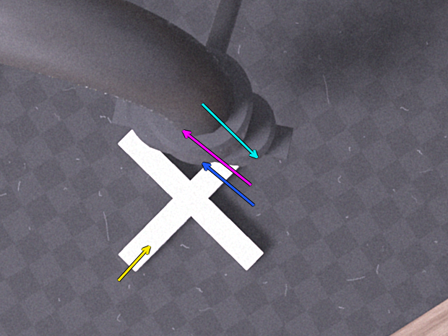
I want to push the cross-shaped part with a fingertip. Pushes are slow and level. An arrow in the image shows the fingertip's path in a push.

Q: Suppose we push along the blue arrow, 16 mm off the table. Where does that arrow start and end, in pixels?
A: From (253, 204) to (203, 163)

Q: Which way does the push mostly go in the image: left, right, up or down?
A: left

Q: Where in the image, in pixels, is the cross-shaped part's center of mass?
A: (190, 198)

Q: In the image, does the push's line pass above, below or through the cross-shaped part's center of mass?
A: Above it

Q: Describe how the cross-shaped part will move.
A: It slides, and turns counterclockwise by about 20° (seen from above).
